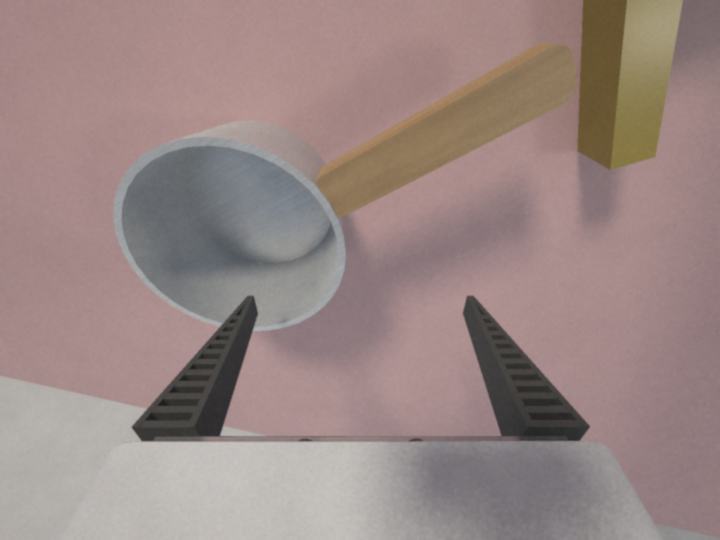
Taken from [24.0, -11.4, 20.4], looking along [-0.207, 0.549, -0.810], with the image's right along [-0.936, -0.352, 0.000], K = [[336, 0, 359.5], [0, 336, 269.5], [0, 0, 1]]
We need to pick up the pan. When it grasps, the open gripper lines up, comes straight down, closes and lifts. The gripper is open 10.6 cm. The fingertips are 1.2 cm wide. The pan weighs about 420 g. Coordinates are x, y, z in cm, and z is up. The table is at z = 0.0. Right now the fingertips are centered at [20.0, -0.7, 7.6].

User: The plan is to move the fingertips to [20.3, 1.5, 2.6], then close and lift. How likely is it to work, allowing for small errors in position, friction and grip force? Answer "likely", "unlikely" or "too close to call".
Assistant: too close to call
